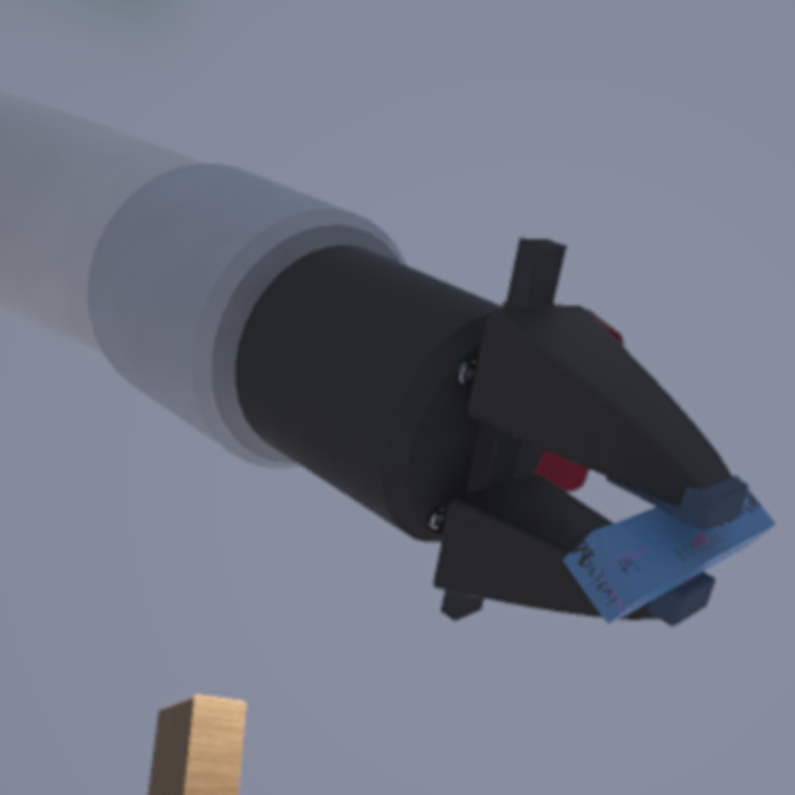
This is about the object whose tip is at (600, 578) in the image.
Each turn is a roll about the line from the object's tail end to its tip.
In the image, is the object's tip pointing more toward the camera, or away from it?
Toward

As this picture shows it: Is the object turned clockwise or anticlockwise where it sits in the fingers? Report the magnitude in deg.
Clockwise, 28°
